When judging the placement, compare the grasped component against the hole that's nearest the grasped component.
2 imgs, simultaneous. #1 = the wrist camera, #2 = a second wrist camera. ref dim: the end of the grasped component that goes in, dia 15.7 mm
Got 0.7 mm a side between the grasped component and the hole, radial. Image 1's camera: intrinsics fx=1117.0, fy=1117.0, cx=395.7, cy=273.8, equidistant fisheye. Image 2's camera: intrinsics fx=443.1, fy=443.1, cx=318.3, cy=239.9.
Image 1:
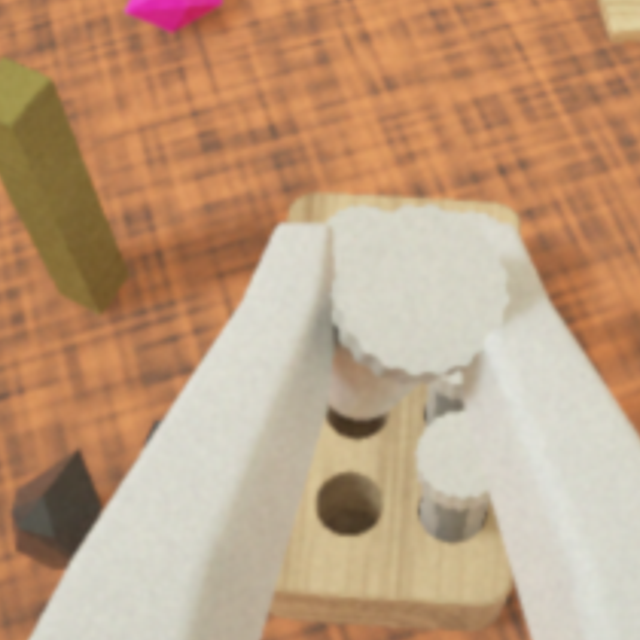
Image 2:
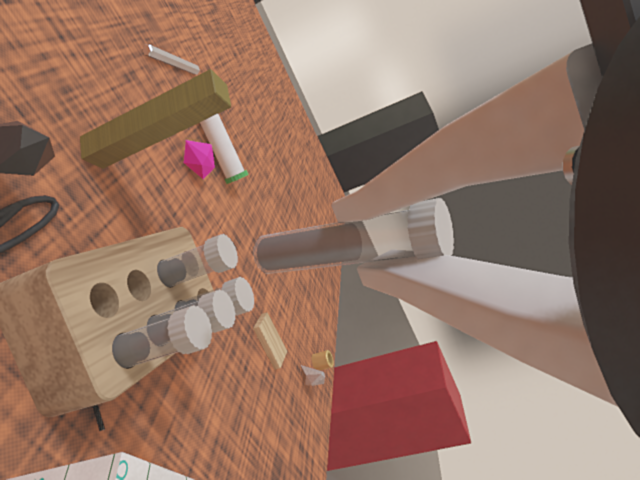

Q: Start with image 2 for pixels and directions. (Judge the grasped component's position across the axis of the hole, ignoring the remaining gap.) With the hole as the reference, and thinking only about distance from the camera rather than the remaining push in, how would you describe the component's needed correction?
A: Further from the camera
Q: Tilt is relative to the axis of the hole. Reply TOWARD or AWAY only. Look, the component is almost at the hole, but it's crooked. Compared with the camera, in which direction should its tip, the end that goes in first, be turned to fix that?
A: TOWARD
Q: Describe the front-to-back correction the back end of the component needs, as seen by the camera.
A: Leaning away from the camera
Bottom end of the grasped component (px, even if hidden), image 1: (361, 375)
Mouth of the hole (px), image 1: (349, 503)
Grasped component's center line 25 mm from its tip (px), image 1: (376, 353)
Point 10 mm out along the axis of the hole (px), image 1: (347, 491)
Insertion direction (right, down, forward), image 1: [-0.01, 0.49, 0.87]
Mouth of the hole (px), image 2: (104, 300)
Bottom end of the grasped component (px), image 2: (264, 254)
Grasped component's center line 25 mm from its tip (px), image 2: (316, 247)
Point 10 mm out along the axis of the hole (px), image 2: (121, 293)
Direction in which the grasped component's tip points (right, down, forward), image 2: [-0.85, 0.13, 0.52]
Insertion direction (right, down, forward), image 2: [-0.90, 0.32, 0.28]
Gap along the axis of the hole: 84 mm
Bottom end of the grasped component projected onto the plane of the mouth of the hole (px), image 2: (106, 311)
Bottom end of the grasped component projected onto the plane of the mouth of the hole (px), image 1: (369, 513)
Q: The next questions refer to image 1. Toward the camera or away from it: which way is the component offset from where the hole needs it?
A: Toward
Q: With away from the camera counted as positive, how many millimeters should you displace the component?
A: 3 mm
